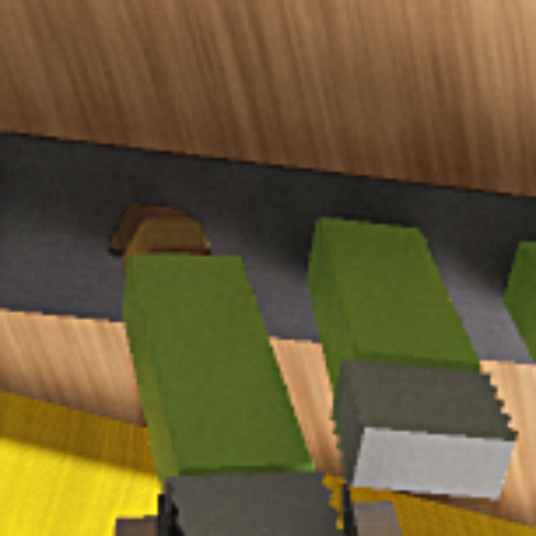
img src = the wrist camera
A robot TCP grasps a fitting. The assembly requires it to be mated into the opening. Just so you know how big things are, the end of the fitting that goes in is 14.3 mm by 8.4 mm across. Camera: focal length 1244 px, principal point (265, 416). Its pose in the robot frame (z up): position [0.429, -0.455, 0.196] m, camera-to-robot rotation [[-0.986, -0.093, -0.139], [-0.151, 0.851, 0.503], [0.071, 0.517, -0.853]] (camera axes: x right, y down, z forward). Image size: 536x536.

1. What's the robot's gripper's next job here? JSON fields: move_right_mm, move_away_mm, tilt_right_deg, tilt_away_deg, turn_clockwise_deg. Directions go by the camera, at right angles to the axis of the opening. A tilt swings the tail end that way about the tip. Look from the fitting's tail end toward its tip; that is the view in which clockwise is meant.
{"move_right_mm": -1.8, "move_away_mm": -0.5, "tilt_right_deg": -9, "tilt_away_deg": -11, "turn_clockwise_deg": 1}
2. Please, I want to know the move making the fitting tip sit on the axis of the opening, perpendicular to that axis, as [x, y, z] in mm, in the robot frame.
[1.8, -0.3, 0.0]
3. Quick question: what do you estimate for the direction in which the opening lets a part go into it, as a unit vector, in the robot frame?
[0.00, 0.00, -1.00]
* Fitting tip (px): (168, 241)
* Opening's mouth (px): (156, 233)
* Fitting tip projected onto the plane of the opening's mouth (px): (168, 236)
